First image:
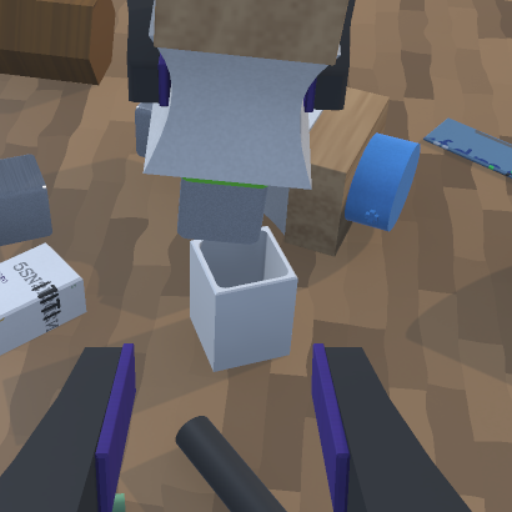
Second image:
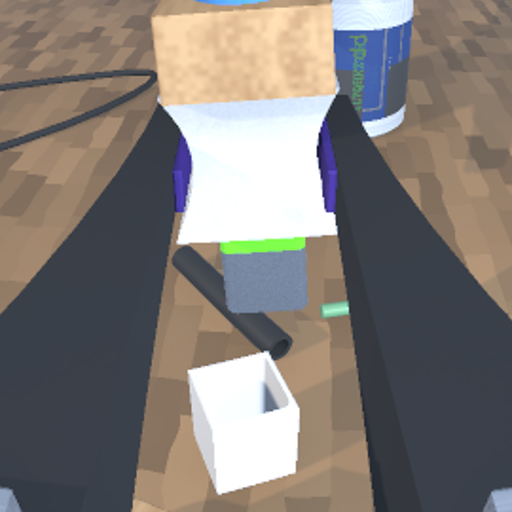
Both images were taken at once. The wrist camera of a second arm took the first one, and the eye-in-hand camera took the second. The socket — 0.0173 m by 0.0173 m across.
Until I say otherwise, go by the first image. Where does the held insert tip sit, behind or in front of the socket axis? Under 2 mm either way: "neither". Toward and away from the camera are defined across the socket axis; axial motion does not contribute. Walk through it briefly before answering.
The first image: bottom at (219, 214), socket at (243, 258)
The second image: bottom at (267, 289), socket at (242, 388)
Let g be the gap along the axis, d the offset away from the first image's camera, and s the offset to the right in the first image
s ≈ -5.6 mm
In the first image it looks 8.8 mm out along the axis: 0.75 g + 0.66 d + 0.01 s = 8.8
In the second image it looks 21.9 mm out along the axis: 0.66 g - 0.75 d + 0.03 s = 21.9
Solving: g = 21.2 mm, d = -10.7 mm
So: In front
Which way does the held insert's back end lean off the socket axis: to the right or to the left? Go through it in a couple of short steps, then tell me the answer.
Bottom at (219, 214)
30 mm back along its center line: (233, 96)
If it were straight, that would be at (222, 89)
The difference has a component of 11.4 px to the right
At about 5.36 px/mm, that's 11.4 / 5.36 = 2.1 mm
Its back end leans asin(2.1 / 30) = 4° that way, so its bottom points to the left
So: Right
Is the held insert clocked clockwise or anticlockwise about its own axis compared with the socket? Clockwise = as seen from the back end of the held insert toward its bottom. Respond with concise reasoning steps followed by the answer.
Across its bottom, its midline runs from (180, 211) to (257, 218)
Matched to the socket, that would run from (182, 220) to (255, 209)
So it's rolled about 20° clockwise
So: Clockwise
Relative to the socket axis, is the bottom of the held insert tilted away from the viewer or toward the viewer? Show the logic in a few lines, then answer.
If it were straight, the held insert would be seen about 51° from end-on
It's seen about 48° from end-on
Its back end leans 51 - 48 = 3° toward the viewer, so its bottom points away from the viewer
So: Away
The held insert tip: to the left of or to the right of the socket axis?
Left
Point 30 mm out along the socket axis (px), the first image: (248, 151)
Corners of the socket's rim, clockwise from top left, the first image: (196, 241), (265, 228), (291, 274), (219, 289)
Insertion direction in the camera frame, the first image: [-0.03, 0.72, 0.70]
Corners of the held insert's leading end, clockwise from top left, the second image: (232, 270), (302, 266), (306, 309), (229, 313)
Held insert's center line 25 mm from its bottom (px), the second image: (259, 190)
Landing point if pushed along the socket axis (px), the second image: (266, 355)
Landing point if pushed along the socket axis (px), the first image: (217, 288)
